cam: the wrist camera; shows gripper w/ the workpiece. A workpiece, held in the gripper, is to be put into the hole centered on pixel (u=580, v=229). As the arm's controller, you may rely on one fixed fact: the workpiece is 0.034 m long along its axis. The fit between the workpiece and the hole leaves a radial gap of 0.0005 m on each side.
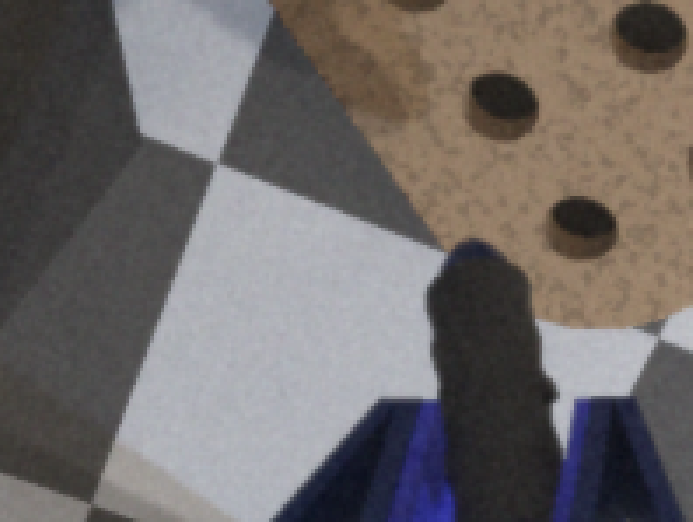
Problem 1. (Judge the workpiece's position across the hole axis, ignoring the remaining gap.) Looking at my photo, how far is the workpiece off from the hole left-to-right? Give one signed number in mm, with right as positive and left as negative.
-8.9 mm
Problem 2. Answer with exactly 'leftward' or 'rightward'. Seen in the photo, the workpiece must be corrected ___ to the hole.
rightward
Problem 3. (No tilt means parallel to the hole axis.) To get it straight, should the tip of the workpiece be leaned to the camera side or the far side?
Lean it 6° to the far side.
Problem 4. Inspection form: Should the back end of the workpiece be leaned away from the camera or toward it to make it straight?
The back end should be leaned 6° toward the camera.
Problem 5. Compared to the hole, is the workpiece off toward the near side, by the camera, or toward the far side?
Toward the near side, 1.2 mm.
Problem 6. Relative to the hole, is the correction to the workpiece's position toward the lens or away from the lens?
Away from the lens
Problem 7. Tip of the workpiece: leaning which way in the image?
Left
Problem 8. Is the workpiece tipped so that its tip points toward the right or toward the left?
Its tip points toward the left.
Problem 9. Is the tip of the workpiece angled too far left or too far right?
Too far left
